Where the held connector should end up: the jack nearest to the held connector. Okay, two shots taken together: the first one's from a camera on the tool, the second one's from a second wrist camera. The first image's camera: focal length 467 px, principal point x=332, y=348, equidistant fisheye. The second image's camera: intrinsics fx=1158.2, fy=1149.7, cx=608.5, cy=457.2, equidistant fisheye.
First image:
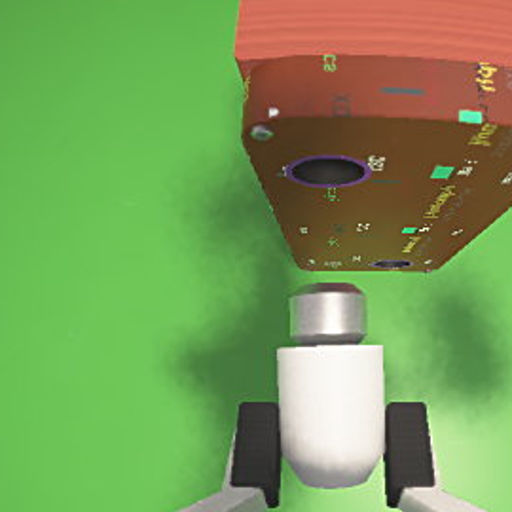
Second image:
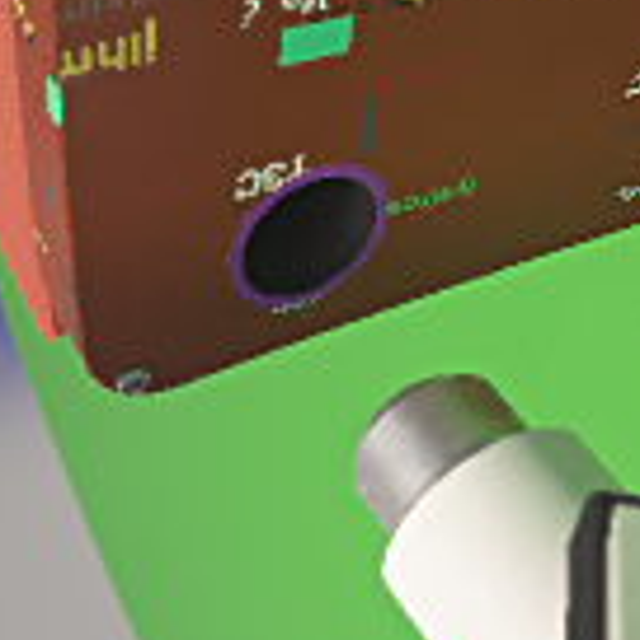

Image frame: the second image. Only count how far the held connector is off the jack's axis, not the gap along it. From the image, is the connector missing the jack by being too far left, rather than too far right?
Yes

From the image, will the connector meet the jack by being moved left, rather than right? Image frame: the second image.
No

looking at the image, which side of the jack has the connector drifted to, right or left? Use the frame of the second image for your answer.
left

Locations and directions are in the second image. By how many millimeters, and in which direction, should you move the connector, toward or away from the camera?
1.8 mm away from the camera

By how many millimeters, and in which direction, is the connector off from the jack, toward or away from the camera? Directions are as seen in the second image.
1.8 mm toward the camera

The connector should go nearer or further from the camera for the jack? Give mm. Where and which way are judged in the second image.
Further, 1.8 mm.
